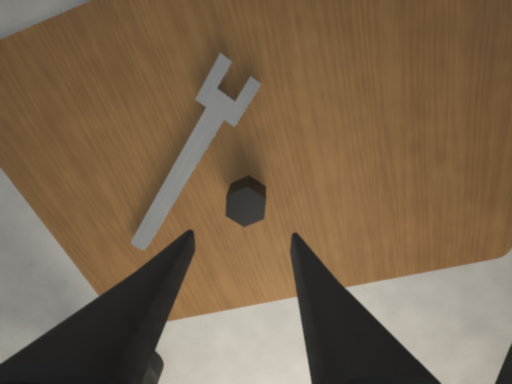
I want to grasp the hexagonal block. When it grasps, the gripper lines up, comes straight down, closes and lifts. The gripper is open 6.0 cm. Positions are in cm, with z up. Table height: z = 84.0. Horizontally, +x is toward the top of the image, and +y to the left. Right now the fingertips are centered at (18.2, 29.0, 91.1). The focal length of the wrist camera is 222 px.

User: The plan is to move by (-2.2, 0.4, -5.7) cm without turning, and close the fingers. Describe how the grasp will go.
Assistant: It slips out as the fingers close.

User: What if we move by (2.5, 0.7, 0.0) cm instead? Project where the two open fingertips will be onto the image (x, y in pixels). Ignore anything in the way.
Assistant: (178, 204) and (281, 207)

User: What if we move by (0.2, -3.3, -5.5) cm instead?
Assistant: (251, 200) and (322, 202)

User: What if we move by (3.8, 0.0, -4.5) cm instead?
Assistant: (206, 161) and (286, 163)

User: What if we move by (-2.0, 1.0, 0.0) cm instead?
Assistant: (183, 265) and (274, 268)
